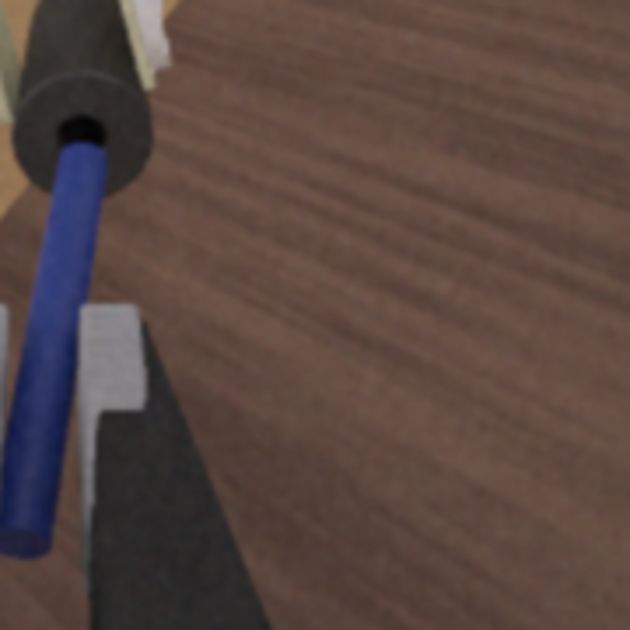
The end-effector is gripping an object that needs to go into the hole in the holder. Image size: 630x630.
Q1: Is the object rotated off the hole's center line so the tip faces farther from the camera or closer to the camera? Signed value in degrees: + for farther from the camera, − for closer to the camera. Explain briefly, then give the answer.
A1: Tip at (84, 160)
30 mm back along its center line: (49, 360)
If it were straight, that would be at (81, 293)
The difference has a component of 78.7 px farther from the camera
At about 7.76 px/mm, that's 78.7 / 7.76 = 10.1 mm
Its rear end leans asin(10.1 / 30) = 20° that way, so its tip points closer to the camera
Answer: -20
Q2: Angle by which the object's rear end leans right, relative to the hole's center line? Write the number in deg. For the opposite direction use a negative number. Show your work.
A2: Tip at (84, 160)
30 mm back along its center line: (49, 360)
If it were straight, that would be at (81, 293)
The difference has a component of 31.7 px left
At about 9.08 px/mm, that's 31.7 / 9.08 = 3.5 mm
Its rear end leans asin(3.5 / 30) = 7° that way, so its tip points right
Answer: -7
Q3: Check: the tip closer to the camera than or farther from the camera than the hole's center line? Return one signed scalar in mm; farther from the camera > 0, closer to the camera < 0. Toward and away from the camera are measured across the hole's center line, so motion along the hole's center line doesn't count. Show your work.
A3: Tip at (84, 160), hole at (82, 138)
Gap along the axis ≈ 3.4 mm
Pushed straight in, it lands at (84, 148)
Its miss has a component of 9.8 px farther from the camera
Scale that way ≈ 6.46 px/mm
Offset = 9.8 / 6.46 = 1.5 mm
Answer: 1.5
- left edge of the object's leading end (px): (60, 158)
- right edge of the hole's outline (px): (106, 139)
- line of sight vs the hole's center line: 27°
